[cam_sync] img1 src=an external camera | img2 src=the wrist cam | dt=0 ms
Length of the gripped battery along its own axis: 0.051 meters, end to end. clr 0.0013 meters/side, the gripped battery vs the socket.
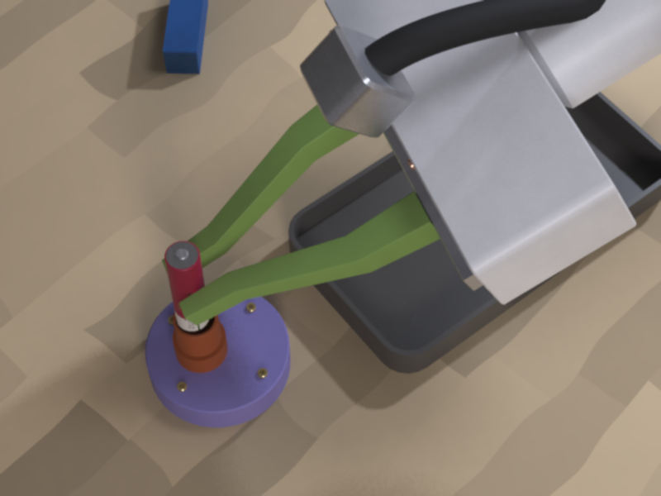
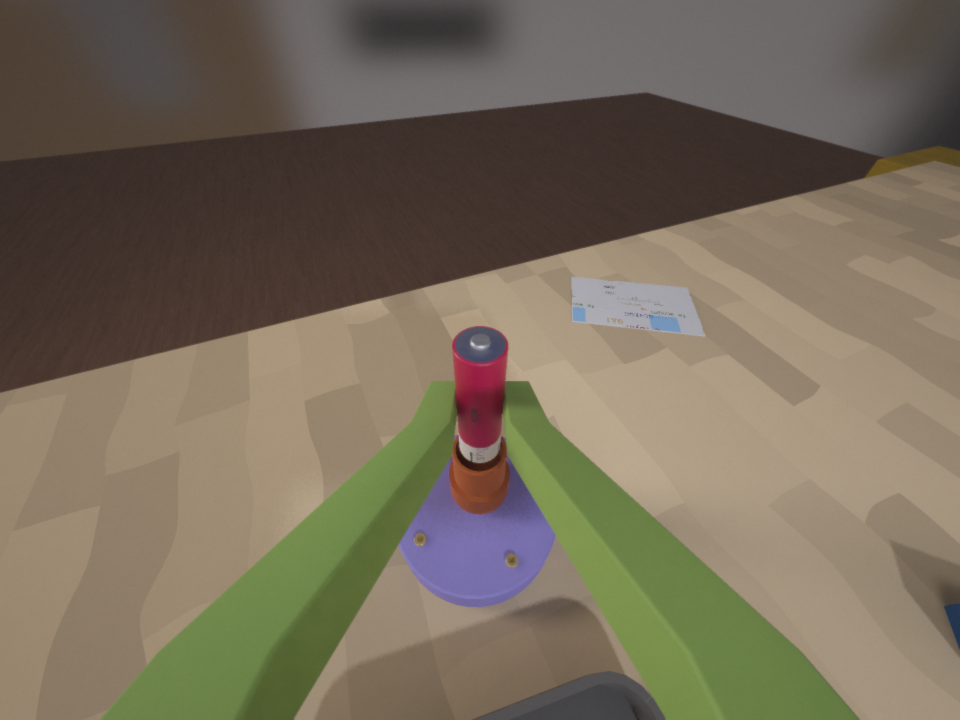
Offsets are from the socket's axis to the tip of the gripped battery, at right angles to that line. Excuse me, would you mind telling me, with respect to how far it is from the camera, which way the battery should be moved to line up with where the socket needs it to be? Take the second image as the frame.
Nearer the camera

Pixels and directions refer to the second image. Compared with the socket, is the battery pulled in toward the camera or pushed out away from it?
Pushed out
